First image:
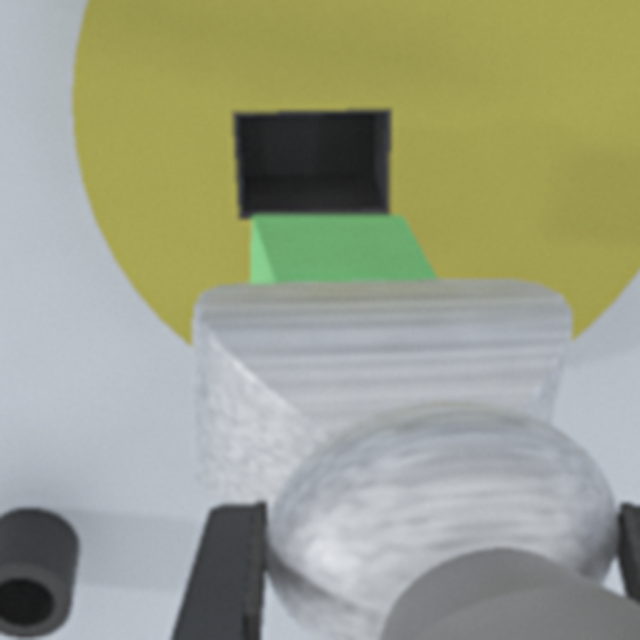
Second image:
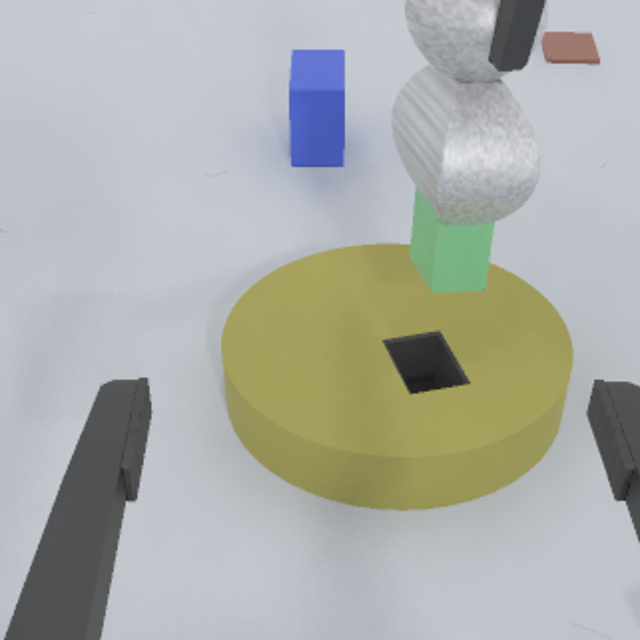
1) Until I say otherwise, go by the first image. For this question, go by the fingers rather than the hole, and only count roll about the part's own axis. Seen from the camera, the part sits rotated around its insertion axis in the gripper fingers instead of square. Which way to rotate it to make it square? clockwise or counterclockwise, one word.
counterclockwise
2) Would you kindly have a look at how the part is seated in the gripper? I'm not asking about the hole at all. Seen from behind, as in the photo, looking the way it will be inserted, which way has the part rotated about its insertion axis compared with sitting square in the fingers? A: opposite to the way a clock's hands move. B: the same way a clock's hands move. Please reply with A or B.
B
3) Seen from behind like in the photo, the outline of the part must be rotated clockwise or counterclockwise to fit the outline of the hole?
counterclockwise
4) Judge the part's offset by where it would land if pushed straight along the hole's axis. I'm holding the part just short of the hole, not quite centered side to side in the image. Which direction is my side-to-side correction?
Rightward.
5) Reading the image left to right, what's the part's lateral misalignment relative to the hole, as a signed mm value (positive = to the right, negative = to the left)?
-0.7 mm
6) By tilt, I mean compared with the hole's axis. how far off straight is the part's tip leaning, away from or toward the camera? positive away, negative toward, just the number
-5°
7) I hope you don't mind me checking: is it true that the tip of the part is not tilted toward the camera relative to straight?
No
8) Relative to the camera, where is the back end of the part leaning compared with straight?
Away from the camera
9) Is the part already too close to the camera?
No
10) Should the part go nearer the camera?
Yes
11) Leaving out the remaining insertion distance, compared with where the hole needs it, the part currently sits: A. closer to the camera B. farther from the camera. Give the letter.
B
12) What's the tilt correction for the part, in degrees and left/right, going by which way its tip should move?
7° right
